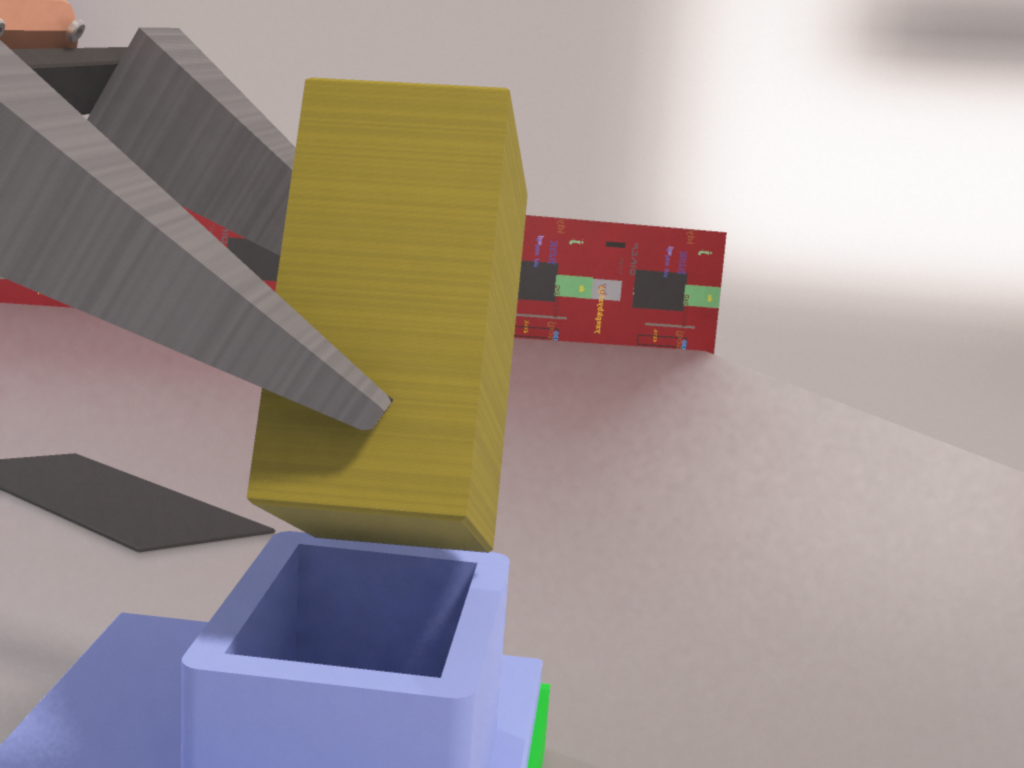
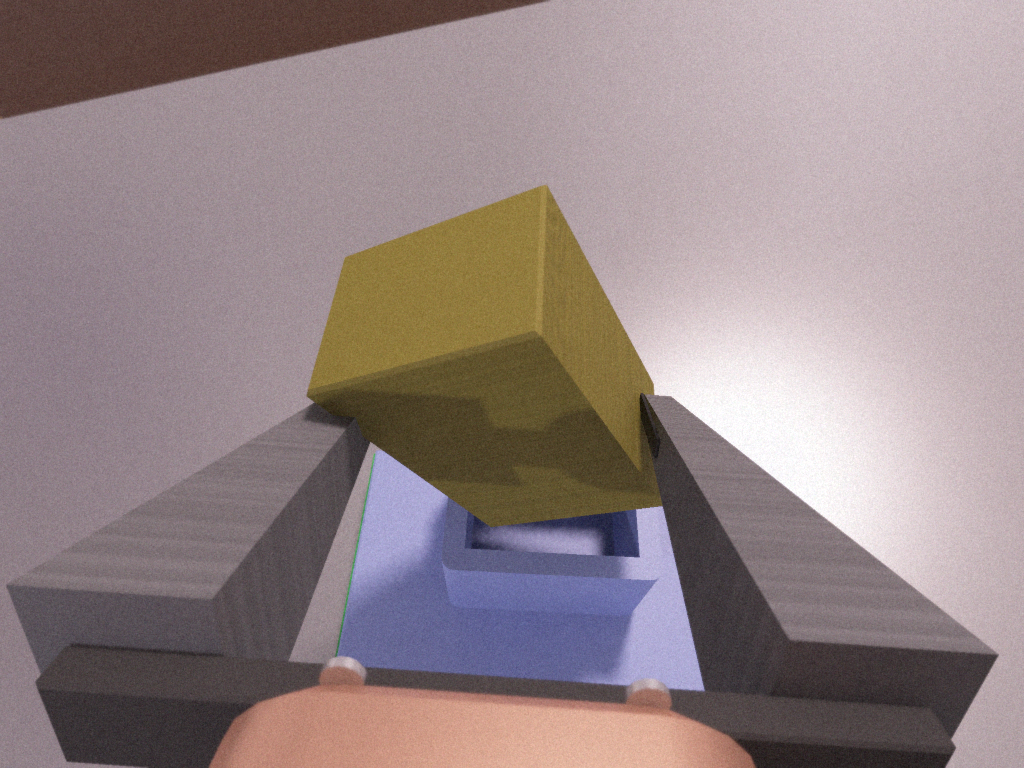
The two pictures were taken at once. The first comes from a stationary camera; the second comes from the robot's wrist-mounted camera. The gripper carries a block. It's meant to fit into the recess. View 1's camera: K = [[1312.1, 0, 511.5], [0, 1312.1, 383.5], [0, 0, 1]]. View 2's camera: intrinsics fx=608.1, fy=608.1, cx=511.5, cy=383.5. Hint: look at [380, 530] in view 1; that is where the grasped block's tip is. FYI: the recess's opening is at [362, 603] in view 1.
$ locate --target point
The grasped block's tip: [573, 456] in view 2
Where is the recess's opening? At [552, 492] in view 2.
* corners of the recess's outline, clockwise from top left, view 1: [298, 543], [477, 562], [440, 678], [224, 653]
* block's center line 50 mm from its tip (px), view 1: [409, 283]
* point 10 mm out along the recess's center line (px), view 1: [364, 557]
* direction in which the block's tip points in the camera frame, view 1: [-0.09, 0.97, -0.22]
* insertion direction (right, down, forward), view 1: [-0.07, 0.96, 0.26]
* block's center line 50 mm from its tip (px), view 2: [496, 369]
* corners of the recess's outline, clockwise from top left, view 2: [474, 434], [630, 442], [639, 557], [464, 548]
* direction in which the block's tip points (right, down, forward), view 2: [0.45, 0.51, 0.74]
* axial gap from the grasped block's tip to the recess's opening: 18 mm
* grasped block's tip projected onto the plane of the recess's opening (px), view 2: [567, 482]
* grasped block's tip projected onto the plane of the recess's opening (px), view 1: [376, 616]
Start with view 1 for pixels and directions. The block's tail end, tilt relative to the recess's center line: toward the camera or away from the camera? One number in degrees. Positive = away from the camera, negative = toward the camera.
28
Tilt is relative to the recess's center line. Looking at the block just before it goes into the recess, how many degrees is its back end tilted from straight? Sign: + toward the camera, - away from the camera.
-28°
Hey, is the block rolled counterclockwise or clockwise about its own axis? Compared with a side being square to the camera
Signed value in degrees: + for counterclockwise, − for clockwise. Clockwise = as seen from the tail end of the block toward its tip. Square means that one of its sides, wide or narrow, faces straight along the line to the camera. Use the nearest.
-11
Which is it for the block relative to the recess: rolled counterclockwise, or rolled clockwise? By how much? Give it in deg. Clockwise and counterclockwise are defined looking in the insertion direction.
clockwise, 1 degree
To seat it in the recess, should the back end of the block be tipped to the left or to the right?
left
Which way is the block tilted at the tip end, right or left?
Left
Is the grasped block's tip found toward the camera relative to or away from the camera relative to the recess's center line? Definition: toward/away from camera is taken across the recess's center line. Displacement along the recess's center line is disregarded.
toward
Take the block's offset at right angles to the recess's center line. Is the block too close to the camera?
Yes.
